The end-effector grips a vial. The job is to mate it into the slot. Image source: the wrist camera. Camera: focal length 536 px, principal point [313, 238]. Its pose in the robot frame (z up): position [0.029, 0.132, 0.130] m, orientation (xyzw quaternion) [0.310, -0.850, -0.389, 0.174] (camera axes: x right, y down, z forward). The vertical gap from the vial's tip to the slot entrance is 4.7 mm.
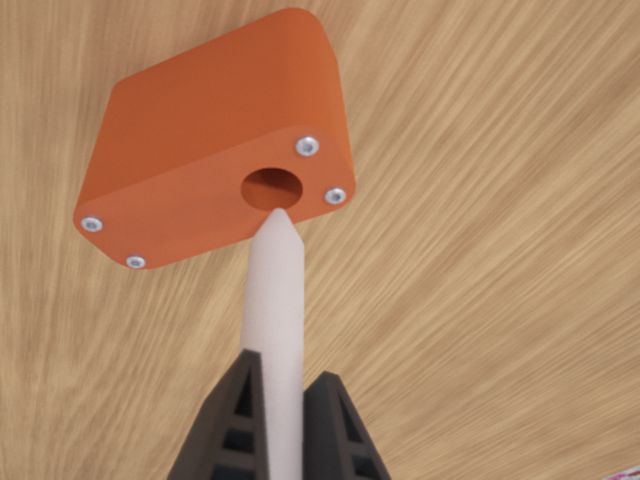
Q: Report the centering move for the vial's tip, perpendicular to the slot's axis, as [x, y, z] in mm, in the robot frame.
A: [2.5, -0.7, 0.0]
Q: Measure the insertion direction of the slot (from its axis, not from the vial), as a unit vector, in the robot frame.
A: [0.00, 0.00, -1.00]
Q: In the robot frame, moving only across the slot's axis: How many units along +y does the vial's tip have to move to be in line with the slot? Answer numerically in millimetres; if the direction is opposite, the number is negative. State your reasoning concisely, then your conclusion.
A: Move right ≈ -1.5 mm, along [-0.78, -0.63, 0.00]
Move farther from the camera ≈ -2.1 mm, along [-0.63, 0.78, 0.00]
y: -1.5 × -0.63 + -2.1 × 0.78 = -0.7 mm
=> -0.7
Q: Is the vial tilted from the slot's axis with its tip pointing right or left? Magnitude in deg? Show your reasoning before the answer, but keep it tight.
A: Tip at [278, 212]
30 mm back along its center line: [272, 332]
If it were straight, that would be at [281, 335]
The difference has a component of 9.1 px left
At about 5.56 px/mm, that's 9.1 / 5.56 = 1.6 mm
Its rear end leans asin(1.6 / 30) = 3° that way, so its tip points right
=> Right, 3 degrees
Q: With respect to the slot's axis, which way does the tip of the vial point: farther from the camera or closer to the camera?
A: Farther
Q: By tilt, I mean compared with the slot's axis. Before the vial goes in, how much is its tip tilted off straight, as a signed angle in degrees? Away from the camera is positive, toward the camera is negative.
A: +2°
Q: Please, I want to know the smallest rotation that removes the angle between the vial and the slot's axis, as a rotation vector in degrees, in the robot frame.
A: [1, -3, 0]
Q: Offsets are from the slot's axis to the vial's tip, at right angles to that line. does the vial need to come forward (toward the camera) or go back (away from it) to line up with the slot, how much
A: forward, 2.1 mm
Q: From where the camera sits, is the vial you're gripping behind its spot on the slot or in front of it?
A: Behind
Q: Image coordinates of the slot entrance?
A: [271, 190]
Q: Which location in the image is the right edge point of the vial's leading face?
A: [285, 213]
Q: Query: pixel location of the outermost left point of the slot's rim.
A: [240, 190]
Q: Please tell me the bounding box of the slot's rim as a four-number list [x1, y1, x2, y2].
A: [240, 167, 303, 211]
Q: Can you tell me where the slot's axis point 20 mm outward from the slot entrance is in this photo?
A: [272, 263]
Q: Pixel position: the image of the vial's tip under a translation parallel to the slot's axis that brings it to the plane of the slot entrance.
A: [278, 197]
